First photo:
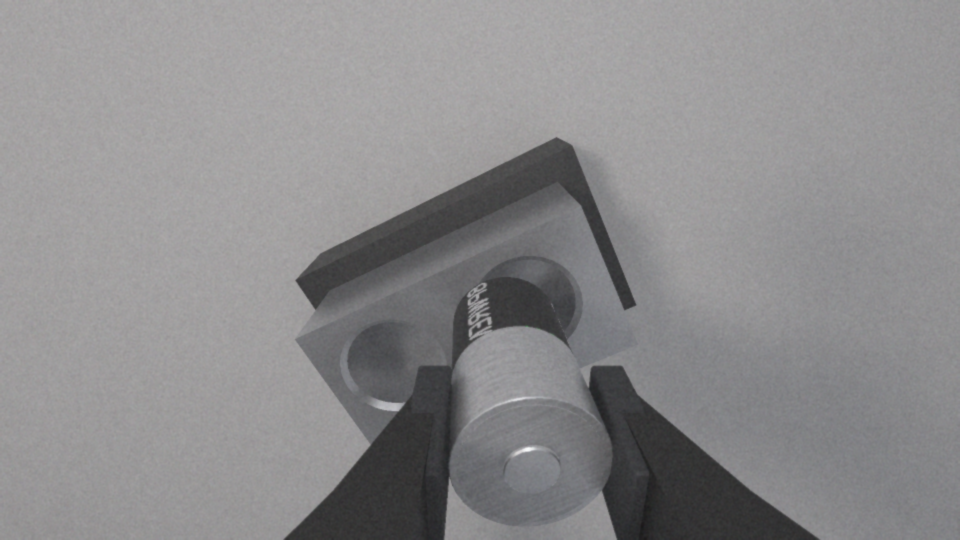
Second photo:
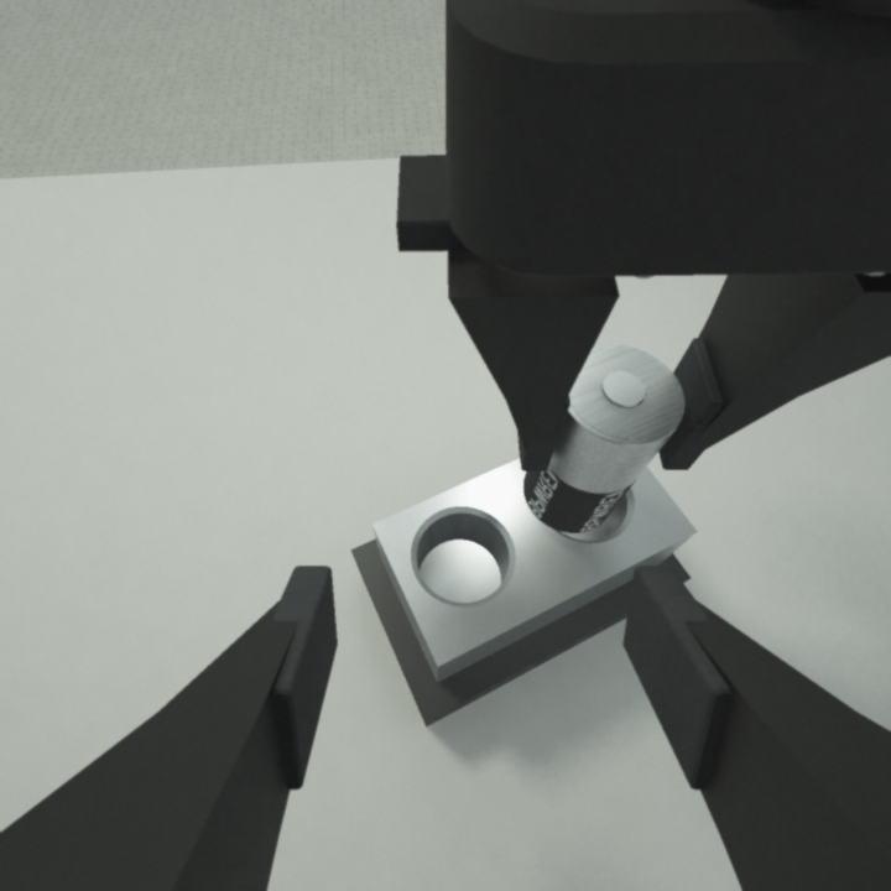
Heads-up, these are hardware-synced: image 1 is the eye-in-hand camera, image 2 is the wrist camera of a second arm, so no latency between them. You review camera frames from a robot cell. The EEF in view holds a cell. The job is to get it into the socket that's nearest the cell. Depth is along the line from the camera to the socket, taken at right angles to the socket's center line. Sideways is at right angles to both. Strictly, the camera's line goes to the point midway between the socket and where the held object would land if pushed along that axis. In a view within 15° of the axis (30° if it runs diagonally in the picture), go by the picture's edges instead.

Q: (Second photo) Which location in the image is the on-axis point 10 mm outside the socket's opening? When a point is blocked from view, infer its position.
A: x=591, y=484
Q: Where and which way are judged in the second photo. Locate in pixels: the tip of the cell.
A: x=567, y=490
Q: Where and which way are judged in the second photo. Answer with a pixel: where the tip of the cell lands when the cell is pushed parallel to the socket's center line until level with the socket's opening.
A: x=563, y=500
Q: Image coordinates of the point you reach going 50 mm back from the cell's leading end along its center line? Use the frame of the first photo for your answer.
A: x=524, y=429
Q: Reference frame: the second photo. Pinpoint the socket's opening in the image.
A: x=584, y=496
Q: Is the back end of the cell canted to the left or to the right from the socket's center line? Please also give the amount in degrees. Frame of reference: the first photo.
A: Right, 1 deg
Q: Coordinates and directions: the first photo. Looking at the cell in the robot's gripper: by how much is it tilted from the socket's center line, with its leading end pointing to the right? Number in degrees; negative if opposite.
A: -1
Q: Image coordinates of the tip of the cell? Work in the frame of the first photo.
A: x=504, y=324
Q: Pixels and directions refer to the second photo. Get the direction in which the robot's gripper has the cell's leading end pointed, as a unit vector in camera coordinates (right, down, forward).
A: [-0.02, 0.49, 0.87]
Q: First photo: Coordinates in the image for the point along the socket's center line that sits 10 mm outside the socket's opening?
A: x=530, y=322
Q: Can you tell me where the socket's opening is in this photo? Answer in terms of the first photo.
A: x=527, y=308
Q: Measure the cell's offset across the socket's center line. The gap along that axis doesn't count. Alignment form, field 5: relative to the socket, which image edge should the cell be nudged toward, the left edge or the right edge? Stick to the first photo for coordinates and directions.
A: Right edge
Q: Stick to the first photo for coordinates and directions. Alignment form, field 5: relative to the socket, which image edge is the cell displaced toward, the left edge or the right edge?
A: Left edge
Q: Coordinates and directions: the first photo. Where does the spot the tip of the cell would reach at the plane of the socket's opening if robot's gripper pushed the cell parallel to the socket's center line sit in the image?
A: x=502, y=312
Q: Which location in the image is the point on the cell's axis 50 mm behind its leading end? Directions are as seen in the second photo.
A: x=609, y=414
